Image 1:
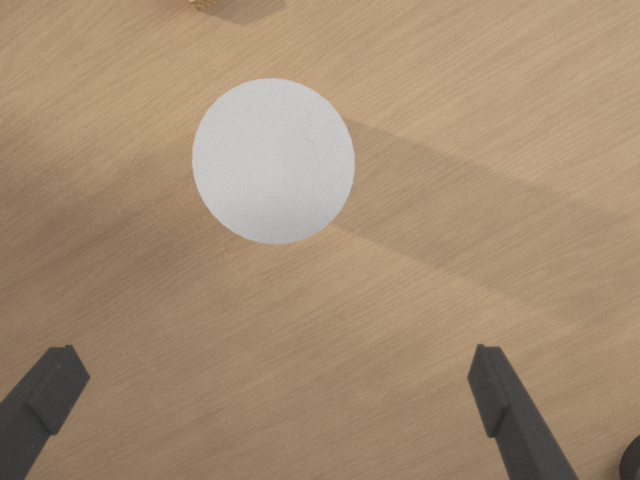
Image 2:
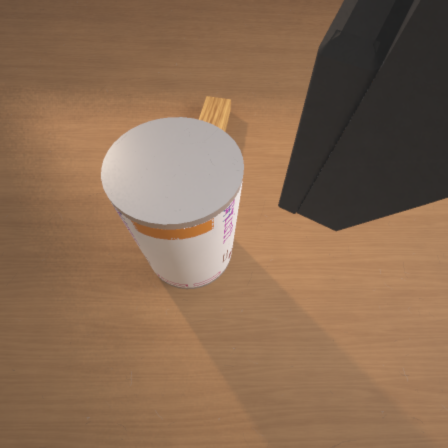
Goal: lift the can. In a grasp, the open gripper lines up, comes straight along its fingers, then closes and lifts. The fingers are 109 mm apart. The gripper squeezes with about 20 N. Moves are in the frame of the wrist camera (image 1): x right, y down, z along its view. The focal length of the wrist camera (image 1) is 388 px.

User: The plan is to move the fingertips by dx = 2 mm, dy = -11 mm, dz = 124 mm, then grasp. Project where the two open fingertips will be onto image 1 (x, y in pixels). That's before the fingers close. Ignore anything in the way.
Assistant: (211, 277) and (393, 277)

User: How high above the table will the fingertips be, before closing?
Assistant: 69 mm

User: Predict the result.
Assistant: The fingers miss it, and close on air.
